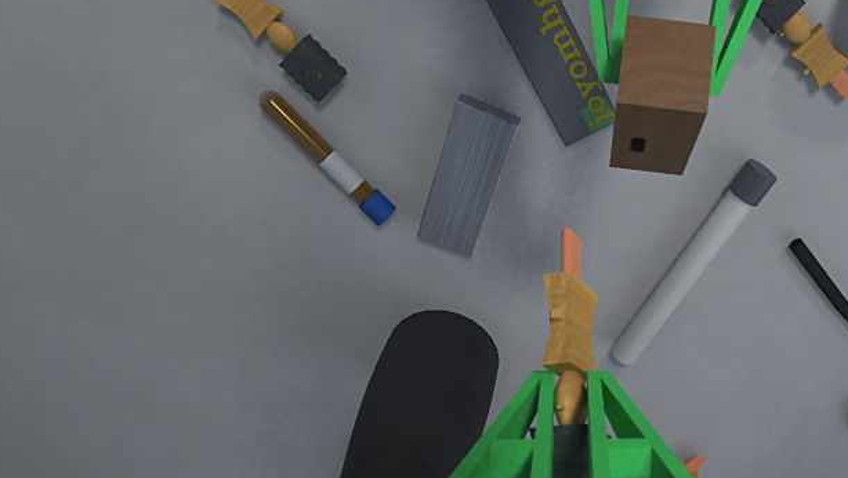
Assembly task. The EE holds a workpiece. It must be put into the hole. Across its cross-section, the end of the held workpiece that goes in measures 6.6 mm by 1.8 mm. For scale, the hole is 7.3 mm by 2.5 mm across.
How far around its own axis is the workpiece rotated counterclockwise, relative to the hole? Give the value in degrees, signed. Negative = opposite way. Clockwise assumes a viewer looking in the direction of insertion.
+23
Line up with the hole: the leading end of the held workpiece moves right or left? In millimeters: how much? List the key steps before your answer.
Tip at [571, 235], hole at [637, 145]
Gap along the axis ≈ 19.3 mm
Pushed straight in, it lands at [583, 138]
Its miss has a component of 54.8 px left
Scale that way ≈ 5.13 px/mm
Offset = 54.8 / 5.13 = 10.7 mm
Answer: right, 10.7 mm
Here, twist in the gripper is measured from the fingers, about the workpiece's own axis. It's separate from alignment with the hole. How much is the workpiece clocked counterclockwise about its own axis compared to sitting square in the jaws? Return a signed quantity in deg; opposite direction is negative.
+23
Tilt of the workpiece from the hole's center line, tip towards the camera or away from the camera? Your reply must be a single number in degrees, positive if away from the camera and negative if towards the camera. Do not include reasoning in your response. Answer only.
+11
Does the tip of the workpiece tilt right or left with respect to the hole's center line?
left
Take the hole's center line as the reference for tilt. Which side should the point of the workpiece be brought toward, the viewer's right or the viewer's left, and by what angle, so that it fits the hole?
The viewer's right, 7°
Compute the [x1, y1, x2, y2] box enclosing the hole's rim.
[630, 137, 645, 152]
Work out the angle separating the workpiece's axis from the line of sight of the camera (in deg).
64°
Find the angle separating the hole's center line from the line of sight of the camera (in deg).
68°
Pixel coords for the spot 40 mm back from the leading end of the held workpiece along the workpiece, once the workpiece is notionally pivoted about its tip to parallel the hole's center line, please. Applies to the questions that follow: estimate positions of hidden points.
[546, 443]
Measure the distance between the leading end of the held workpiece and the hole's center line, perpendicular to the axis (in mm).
10.7 mm
